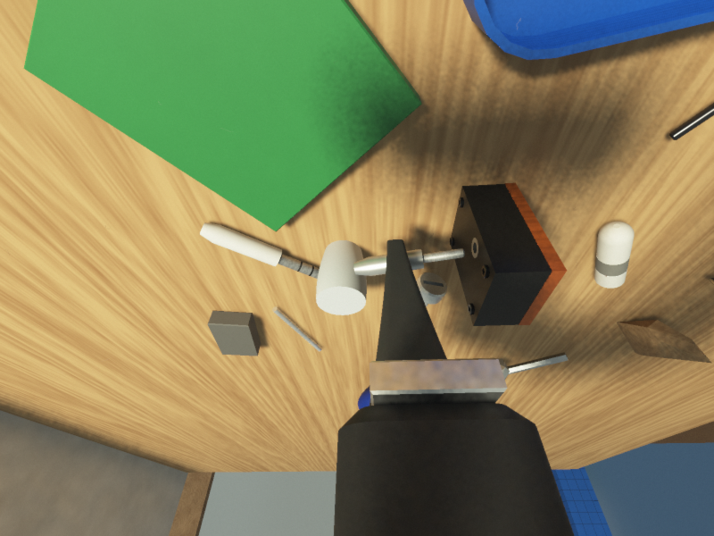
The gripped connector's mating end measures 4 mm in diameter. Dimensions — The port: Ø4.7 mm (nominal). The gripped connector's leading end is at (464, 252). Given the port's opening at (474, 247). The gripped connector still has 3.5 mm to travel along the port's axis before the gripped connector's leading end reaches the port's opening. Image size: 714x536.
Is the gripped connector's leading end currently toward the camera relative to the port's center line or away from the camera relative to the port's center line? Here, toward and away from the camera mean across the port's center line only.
Away
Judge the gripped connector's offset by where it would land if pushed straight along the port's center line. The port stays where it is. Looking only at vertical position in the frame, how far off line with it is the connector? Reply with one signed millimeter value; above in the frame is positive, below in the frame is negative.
-2 mm
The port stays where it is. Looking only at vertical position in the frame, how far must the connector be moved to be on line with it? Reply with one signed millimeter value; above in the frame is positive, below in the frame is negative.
+2 mm
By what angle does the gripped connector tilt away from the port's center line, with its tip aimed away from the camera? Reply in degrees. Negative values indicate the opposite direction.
-8
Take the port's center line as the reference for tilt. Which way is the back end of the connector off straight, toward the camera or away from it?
Away from the camera, by 8°.
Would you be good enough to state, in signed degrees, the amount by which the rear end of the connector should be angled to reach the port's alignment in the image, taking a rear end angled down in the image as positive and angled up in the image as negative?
-6°
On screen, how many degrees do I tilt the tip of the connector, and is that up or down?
6°, down
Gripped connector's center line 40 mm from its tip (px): (374, 265)
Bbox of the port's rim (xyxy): [473, 242, 476, 253]
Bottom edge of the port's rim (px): (475, 253)
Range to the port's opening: 14.0 cm
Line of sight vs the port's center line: 72 deg
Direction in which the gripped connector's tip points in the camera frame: [0.97, -0.14, -0.18]
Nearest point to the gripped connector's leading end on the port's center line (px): (466, 248)
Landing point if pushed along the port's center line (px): (472, 252)
